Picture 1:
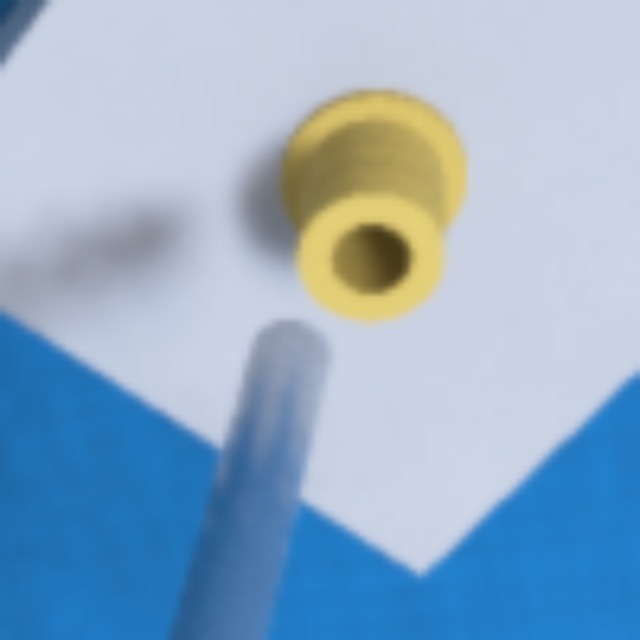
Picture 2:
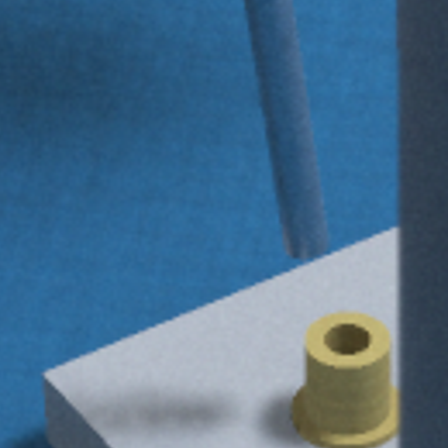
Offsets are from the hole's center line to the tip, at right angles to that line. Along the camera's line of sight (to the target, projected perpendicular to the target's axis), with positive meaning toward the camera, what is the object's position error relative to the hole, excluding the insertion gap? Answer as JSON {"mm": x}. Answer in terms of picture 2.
{"mm": -2.5}
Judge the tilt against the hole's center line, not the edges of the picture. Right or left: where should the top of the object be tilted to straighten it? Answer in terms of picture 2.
right
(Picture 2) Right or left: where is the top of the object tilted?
left
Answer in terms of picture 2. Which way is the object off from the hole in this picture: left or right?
left
